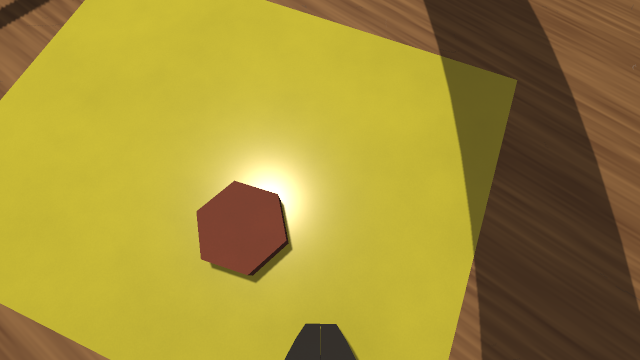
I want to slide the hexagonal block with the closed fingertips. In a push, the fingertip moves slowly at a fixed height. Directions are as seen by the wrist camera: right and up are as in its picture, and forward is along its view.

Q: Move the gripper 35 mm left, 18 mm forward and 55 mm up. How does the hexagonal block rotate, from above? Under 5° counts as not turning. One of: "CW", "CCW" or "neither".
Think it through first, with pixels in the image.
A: The push goes from [320, 334] to [256, 216].
In the image, it goes mostly up.
The center of mass is at [243, 227].
The push's line passes right of the center of mass.
Pushing up, right of the center of mass, turns it counterclockwise.
Answer: CCW

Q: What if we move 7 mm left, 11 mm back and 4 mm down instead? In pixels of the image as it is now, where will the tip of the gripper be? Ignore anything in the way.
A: [305, 356]
